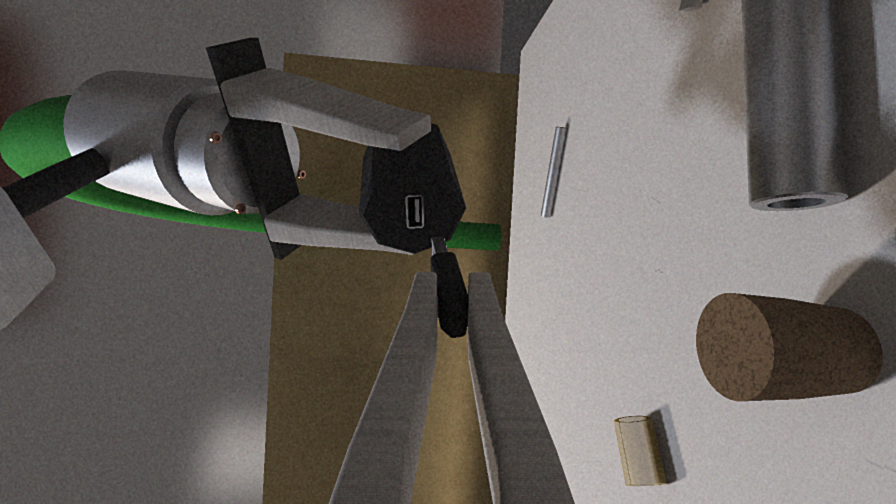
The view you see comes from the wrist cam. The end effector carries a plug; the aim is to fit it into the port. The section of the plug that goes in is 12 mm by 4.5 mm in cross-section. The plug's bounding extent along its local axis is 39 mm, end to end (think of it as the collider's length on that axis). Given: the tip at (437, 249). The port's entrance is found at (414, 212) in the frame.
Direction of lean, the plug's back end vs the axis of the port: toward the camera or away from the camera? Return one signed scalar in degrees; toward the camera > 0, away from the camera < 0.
0
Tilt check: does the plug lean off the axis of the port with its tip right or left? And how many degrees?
left, 3°
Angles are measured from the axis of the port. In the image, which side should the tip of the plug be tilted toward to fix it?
Right
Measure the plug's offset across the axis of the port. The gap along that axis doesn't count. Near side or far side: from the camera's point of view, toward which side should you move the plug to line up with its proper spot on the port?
Near side
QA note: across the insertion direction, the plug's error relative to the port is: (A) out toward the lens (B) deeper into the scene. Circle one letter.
B
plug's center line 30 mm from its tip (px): (452, 305)
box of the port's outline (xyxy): [407, 196, 422, 227]
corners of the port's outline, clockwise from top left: (407, 197), (421, 196), (422, 226), (408, 227)
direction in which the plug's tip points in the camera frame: [-0.17, -0.58, 0.80]
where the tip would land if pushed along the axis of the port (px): (436, 239)
